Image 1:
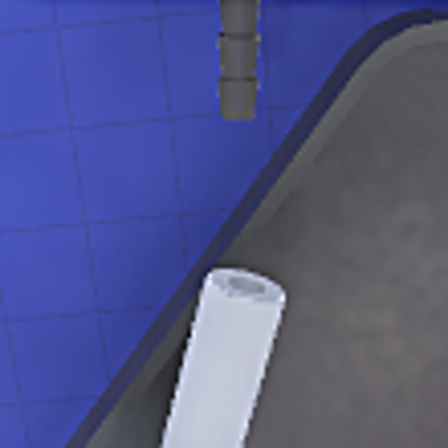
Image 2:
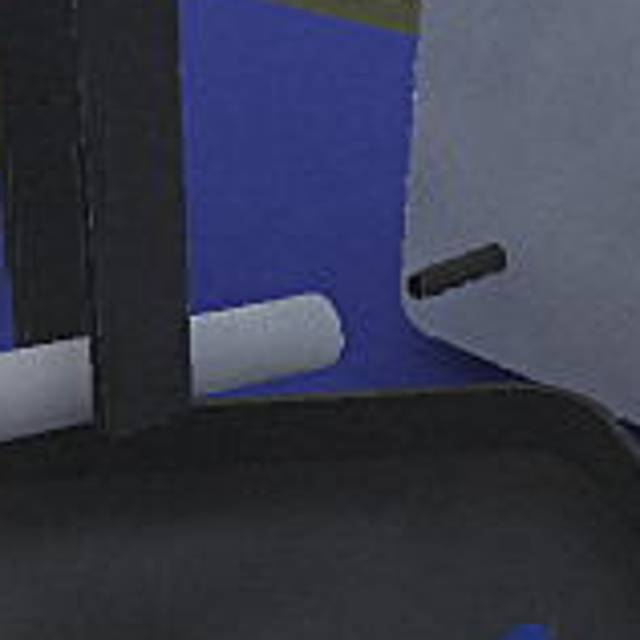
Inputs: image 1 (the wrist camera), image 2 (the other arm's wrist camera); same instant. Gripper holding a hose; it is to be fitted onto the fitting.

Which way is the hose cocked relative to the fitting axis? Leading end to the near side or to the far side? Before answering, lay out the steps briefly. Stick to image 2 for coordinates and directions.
Leading end at (322, 329)
30 mm back along its center line: (137, 368)
If it were straight, that would be at (165, 387)
The difference has a component of 24.1 px to the far side
At about 4.07 px/mm, that's 24.1 / 4.07 = 5.9 mm
Its rear end leans asin(5.9 / 30) = 11° that way, so its leading end points to the near side
Answer: near side
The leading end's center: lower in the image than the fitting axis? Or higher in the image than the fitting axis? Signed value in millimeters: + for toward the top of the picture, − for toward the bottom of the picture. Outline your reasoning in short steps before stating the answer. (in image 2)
Leading end at (322, 329), fitting at (415, 286)
Gap along the axis ≈ 23.2 mm
Pushed straight on, it lands at (423, 292)
Its miss has a component of 7.7 px toward the bottom of the picture
Scale that way ≈ 6.11 px/mm
Offset = 7.7 / 6.11 = 1.3 mm
Answer: -1.3
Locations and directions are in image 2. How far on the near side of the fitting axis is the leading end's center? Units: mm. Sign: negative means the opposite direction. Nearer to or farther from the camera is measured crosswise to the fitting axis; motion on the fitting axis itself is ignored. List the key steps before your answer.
Image 2: leading end at (322, 329), fitting at (415, 286)
Image 1: leading end at (246, 284), fitting at (237, 117)
Let g be the gap along the axis, d the offset away from image 2's camera, and s the offset downward in image 2
s ≈ 1.3 mm
In image 2 it looks 15.5 mm out along the axis: 0.7 g + 0.71 d = 15.5
In image 1 it looks 22.6 mm out along the axis: 0.98 g - 0.11 d - 0.18 s = 22.6
Solving: g = 23.2 mm, d = -1.0 mm
Answer: 1.0
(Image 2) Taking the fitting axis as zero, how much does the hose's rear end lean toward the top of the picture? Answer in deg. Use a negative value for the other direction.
7
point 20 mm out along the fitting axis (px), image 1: (234, 263)
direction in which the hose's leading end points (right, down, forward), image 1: [0.24, -0.90, -0.37]
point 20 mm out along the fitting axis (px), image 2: (330, 317)
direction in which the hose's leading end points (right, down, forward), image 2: [0.80, -0.23, 0.56]
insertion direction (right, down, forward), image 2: [0.63, -0.33, 0.70]
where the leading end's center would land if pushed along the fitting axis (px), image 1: (250, 116)
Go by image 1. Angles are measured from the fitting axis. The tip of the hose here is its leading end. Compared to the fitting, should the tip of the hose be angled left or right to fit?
Left.
